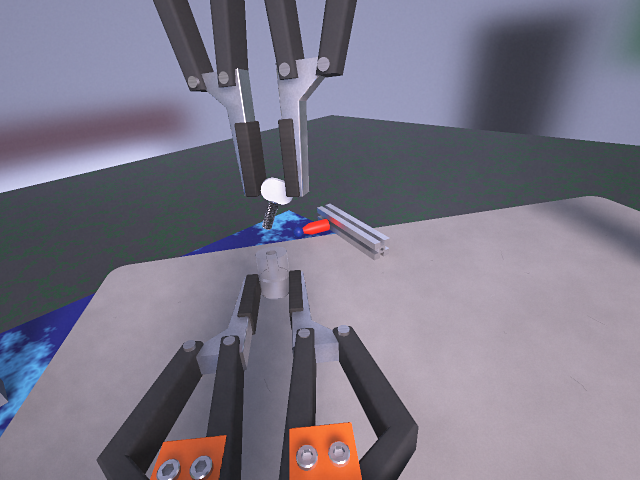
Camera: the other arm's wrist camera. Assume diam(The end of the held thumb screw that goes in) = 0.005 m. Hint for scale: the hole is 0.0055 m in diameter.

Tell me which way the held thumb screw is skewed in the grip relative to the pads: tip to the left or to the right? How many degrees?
left, 23°
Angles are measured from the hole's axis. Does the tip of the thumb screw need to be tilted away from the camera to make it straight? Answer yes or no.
no
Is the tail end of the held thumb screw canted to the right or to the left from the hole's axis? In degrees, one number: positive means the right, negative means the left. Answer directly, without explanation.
21
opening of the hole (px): (271, 252)
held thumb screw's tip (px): (266, 227)
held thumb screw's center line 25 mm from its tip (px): (280, 180)
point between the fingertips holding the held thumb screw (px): (276, 193)
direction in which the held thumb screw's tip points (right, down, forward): [-0.31, 0.85, 0.43]
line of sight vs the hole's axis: 67°
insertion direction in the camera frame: [0.08, 0.93, 0.36]
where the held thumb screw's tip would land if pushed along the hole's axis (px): (270, 253)
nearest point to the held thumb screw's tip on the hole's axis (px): (267, 226)
